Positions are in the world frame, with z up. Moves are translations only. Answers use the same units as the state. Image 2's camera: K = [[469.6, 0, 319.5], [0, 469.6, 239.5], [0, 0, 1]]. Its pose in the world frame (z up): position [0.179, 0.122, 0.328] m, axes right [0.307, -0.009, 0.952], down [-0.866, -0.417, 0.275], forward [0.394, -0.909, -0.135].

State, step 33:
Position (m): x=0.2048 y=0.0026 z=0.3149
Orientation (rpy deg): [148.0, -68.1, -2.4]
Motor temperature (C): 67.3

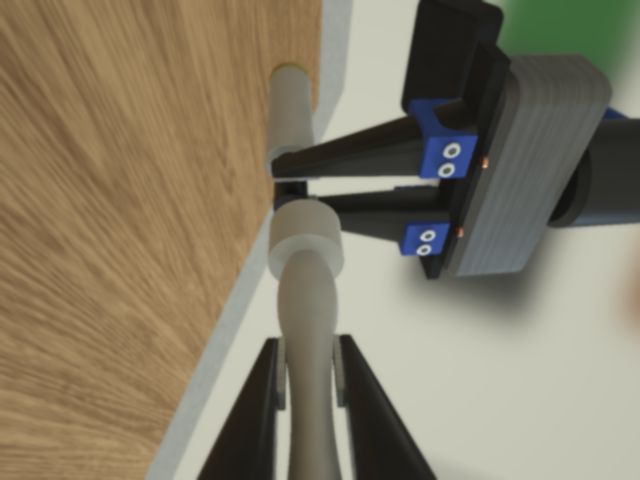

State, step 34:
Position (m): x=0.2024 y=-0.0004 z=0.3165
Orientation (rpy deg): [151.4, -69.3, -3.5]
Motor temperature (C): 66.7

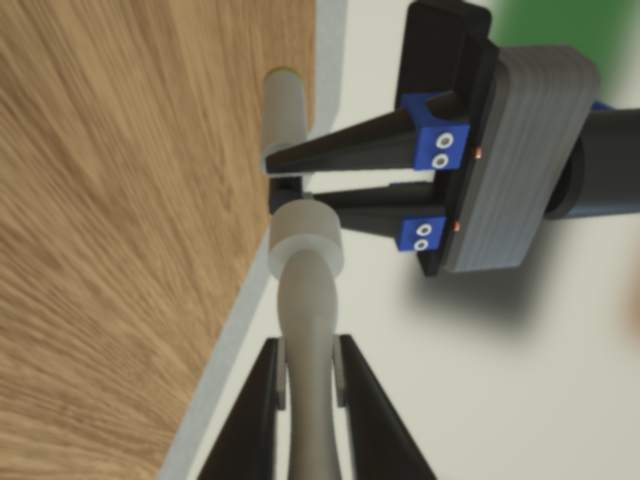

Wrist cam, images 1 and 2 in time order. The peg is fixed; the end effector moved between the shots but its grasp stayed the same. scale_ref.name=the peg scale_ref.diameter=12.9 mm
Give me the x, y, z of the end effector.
x=0.2024 y=-0.0004 z=0.3165
